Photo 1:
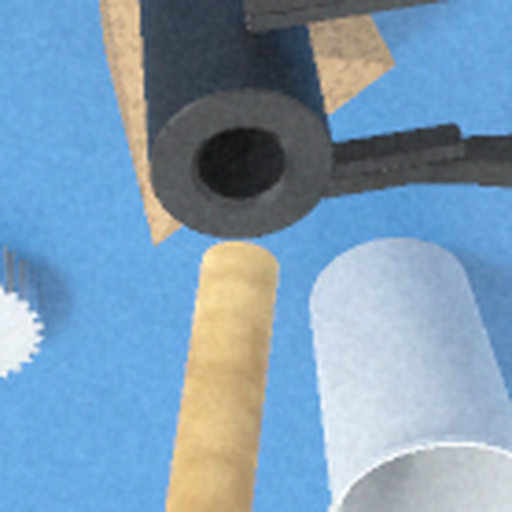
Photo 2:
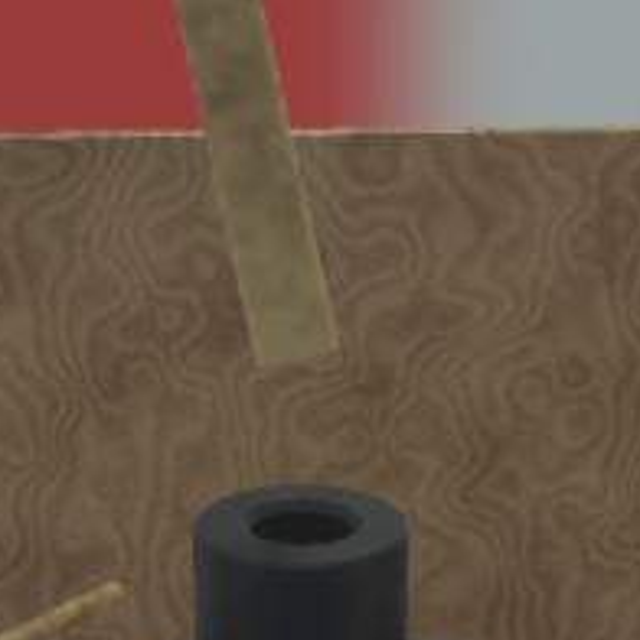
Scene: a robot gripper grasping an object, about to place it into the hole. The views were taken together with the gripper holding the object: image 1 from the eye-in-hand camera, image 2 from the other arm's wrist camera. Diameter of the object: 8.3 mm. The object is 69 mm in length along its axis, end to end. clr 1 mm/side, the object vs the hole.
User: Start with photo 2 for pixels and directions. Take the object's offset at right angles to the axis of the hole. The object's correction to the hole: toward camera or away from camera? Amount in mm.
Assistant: Toward camera, 2 mm.
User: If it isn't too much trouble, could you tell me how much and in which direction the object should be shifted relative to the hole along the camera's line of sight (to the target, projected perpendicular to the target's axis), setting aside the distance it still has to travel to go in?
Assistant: 2 mm toward the camera
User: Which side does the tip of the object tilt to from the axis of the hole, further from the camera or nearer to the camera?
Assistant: nearer
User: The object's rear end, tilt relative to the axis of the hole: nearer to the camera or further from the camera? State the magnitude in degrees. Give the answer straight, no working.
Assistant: 11° further
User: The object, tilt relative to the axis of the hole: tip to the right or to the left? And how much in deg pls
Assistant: 13° right
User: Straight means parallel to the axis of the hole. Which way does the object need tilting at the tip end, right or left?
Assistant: Left
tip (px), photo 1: (240, 265)
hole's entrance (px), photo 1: (242, 168)
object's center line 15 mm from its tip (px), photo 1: (225, 381)
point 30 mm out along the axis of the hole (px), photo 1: (266, 341)
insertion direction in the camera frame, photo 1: [-0.04, -0.62, 0.78]
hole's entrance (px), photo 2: (301, 521)
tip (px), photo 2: (298, 356)
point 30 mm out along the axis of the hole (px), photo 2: (305, 229)
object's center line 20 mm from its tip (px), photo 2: (254, 161)
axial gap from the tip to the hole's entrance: 17 mm
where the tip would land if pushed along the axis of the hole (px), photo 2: (296, 515)
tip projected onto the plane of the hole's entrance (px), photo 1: (229, 173)
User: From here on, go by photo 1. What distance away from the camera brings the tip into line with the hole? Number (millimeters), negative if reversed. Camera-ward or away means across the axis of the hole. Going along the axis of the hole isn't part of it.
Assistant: 0
